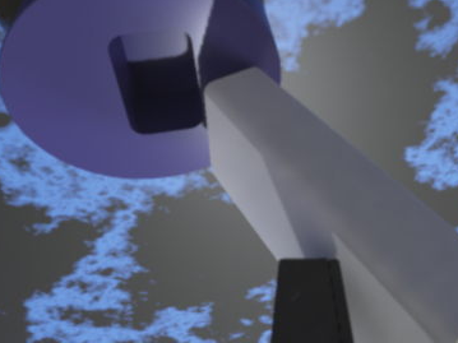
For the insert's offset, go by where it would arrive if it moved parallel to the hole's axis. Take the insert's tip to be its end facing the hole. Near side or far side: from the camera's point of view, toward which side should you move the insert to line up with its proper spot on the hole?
Near side
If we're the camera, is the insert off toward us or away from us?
away from us
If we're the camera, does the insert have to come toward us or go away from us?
toward us
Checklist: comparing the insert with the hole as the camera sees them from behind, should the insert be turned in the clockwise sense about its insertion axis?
No
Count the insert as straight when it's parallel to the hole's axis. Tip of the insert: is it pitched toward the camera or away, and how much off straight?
Away, 8°
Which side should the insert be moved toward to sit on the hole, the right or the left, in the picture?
left
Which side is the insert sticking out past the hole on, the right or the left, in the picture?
right
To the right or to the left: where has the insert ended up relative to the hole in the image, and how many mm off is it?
To the right, 18.6 mm
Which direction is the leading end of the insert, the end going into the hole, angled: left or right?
left
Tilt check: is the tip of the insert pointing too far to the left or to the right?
left
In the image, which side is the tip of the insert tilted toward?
Left
